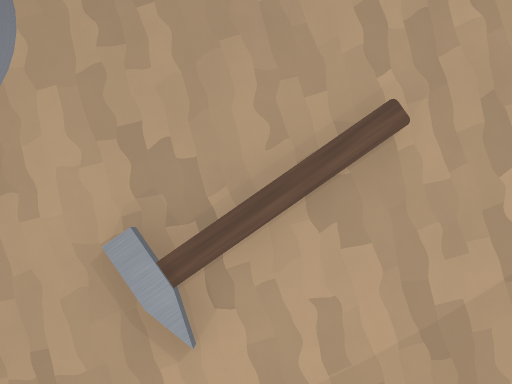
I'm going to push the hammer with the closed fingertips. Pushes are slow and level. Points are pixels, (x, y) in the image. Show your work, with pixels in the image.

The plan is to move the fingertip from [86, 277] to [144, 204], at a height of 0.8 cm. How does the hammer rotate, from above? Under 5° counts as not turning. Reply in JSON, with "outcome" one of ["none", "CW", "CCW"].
Center of mass: [166, 269]
Looking along the push, its line passes 3.6 cm left of the center of mass.
Pushing on the left turns it clockwise.
Answer: {"outcome": "CW"}
